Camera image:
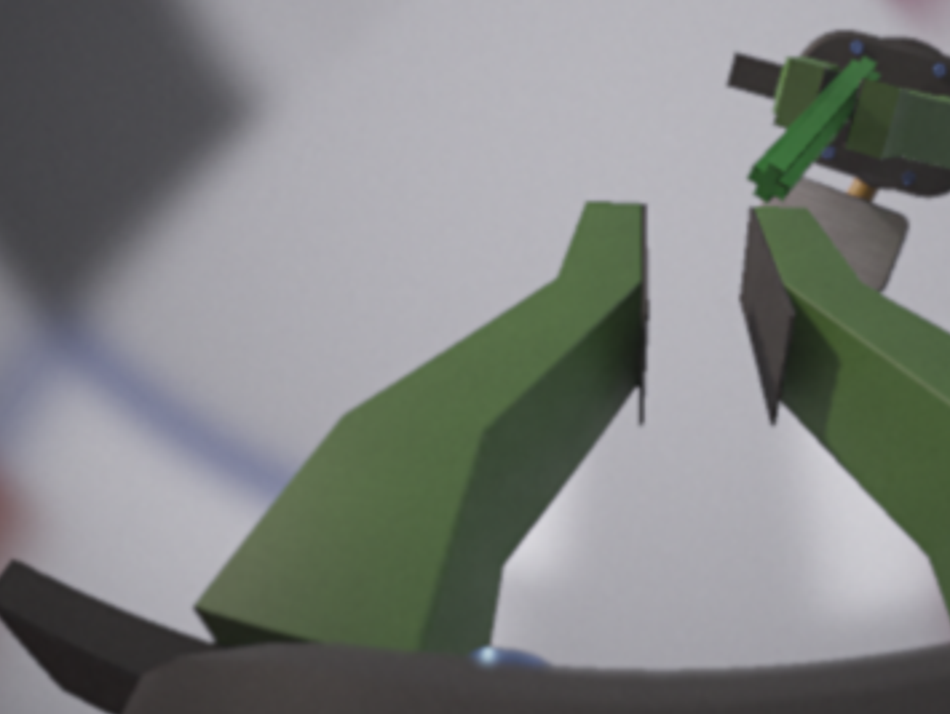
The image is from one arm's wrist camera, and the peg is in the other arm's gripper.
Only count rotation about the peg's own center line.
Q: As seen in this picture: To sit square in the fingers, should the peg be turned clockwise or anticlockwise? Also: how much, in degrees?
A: anticlockwise, 14°

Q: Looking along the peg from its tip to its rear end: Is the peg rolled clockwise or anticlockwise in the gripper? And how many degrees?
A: clockwise, 14°
